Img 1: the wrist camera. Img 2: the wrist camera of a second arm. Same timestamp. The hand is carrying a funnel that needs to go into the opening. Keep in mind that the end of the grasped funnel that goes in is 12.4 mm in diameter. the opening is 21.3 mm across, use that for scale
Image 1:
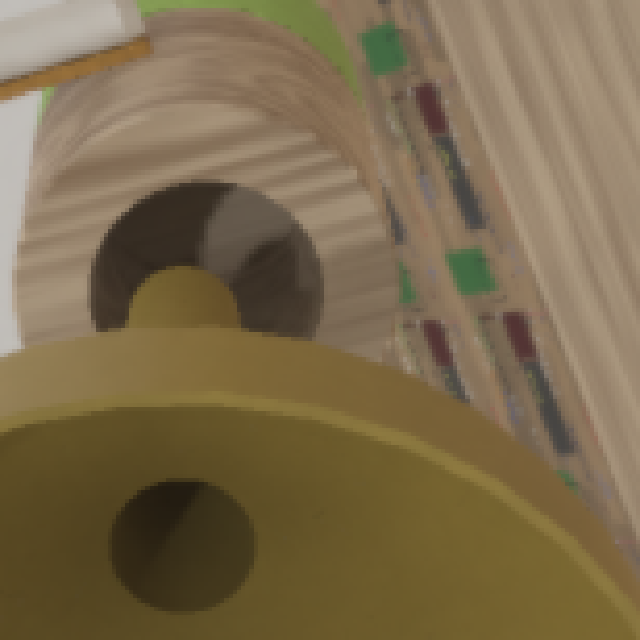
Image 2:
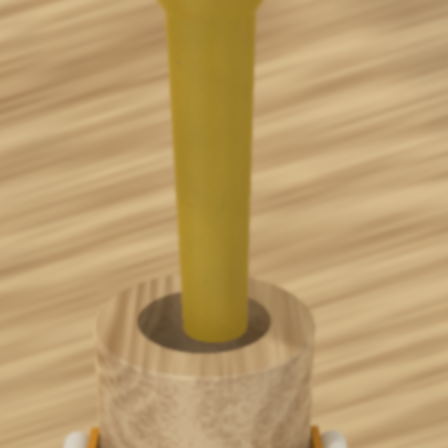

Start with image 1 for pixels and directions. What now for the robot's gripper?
It's lined up and straight, so guide it straight in.
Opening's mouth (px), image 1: [206, 293]
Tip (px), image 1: [183, 318]
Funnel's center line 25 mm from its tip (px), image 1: [183, 423]
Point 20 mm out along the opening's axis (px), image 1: [209, 375]
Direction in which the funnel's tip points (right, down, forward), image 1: [-0.01, -0.33, 0.94]
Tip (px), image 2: [215, 326]
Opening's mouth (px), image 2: [204, 319]
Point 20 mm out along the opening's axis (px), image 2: [203, 202]
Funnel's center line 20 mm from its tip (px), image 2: [213, 208]
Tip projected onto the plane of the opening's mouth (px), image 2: [215, 327]
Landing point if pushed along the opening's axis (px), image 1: [183, 317]
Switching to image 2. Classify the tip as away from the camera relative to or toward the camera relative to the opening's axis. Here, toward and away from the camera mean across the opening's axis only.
Toward
